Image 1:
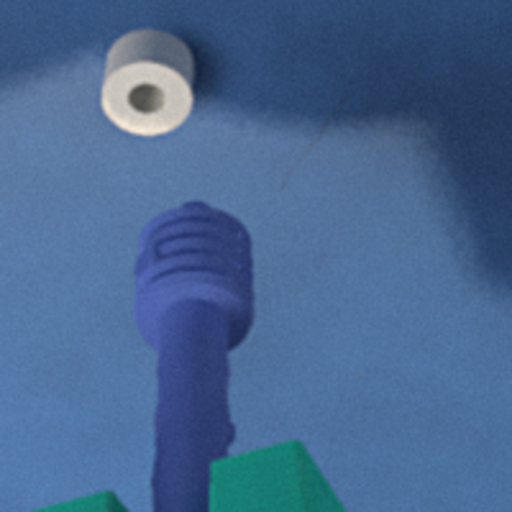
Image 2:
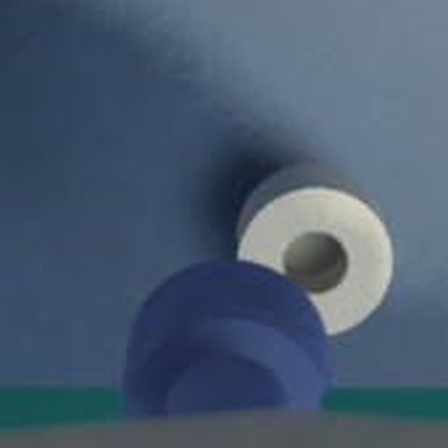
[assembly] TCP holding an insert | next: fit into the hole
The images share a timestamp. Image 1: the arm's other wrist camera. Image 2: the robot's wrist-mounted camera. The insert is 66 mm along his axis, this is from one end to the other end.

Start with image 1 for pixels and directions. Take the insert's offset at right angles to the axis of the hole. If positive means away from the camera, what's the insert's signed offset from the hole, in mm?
-1.7 mm
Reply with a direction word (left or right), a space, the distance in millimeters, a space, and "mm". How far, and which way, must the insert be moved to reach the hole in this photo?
left 7.8 mm
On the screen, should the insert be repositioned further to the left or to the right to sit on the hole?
It should be repositioned further to the left.
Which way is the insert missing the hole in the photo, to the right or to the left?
It's missing it to the right.
